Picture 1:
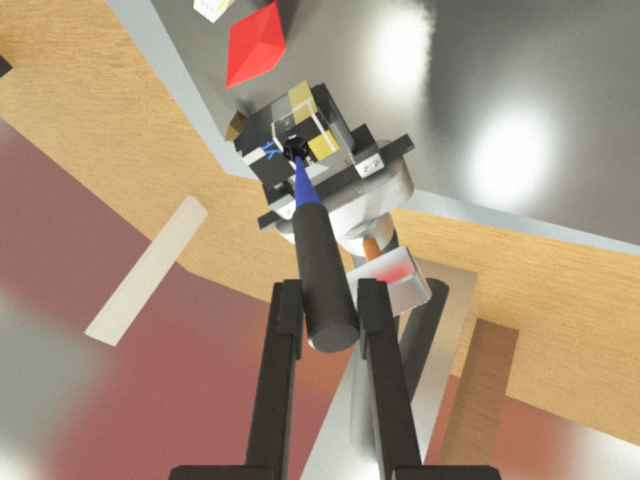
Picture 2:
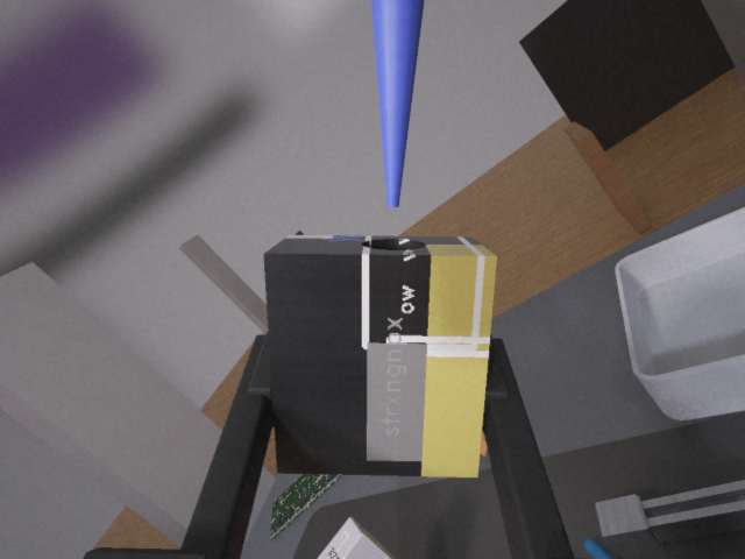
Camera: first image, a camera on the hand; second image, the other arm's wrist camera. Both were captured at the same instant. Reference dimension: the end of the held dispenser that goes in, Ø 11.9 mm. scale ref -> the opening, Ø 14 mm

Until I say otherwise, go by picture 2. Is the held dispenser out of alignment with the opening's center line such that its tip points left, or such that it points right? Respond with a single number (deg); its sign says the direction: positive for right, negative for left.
0
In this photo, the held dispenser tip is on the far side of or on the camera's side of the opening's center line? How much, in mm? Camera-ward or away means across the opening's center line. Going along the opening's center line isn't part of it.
0.7 mm to the camera's side
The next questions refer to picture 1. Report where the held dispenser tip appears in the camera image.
(297, 158)
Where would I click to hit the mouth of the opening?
(296, 150)
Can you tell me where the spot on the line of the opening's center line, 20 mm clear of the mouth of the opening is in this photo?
(300, 169)
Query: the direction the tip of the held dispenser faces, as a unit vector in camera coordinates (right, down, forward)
[-0.14, -0.64, 0.76]
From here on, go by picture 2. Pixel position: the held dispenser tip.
(393, 207)
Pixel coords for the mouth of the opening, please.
(393, 244)
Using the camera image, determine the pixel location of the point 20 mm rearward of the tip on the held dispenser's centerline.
(395, 104)
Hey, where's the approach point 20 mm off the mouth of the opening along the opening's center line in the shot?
(395, 147)
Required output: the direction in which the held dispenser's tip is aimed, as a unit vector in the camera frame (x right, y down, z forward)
[-0.01, 0.97, 0.25]
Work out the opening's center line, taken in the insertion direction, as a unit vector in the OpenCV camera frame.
[-0.01, 0.97, 0.26]
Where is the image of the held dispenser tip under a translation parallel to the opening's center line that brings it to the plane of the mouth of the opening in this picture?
(392, 244)
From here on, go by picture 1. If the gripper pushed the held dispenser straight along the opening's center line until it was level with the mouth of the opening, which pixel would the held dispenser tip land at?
(296, 151)
